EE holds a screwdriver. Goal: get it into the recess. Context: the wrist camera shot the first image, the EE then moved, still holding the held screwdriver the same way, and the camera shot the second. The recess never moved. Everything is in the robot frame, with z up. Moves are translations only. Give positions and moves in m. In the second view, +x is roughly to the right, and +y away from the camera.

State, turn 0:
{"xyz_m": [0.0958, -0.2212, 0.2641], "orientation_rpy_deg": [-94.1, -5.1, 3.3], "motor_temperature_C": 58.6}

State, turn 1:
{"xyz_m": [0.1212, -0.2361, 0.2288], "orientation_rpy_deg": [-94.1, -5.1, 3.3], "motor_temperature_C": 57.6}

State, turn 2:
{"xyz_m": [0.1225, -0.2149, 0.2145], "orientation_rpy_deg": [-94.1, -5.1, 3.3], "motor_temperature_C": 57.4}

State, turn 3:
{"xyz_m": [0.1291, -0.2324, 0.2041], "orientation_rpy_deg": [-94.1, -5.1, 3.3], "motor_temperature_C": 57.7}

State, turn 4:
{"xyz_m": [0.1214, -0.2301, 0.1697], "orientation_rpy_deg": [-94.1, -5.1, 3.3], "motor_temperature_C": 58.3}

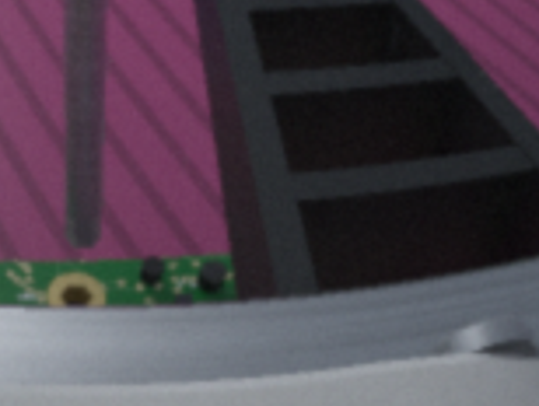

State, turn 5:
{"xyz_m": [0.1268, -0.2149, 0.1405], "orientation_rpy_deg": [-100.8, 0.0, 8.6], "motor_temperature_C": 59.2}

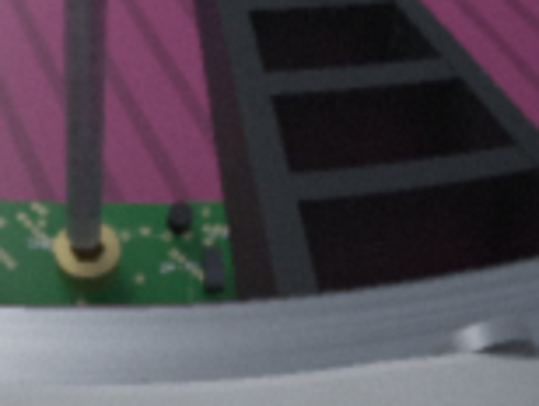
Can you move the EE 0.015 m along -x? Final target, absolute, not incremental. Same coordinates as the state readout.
[0.1118, -0.2149, 0.1405]

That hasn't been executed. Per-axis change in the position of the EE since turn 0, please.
[0.0310, 0.0063, -0.1236]

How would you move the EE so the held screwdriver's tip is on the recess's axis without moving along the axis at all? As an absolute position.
[0.1277, -0.2161, 0.1405]
